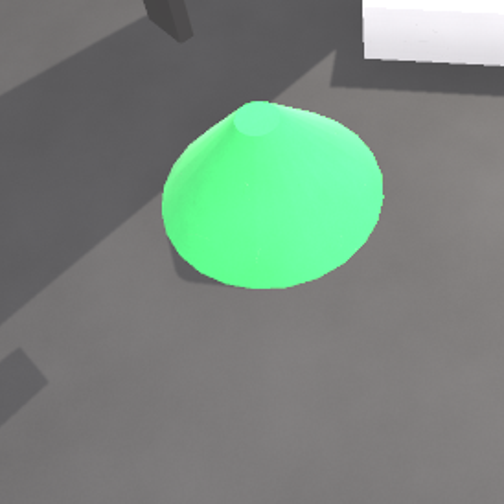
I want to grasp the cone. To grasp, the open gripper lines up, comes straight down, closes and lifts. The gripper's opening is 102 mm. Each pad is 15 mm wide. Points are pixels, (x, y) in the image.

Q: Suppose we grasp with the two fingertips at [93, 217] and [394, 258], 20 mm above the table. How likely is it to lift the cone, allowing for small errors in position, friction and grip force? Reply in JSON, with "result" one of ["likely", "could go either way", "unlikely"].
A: {"result": "unlikely"}
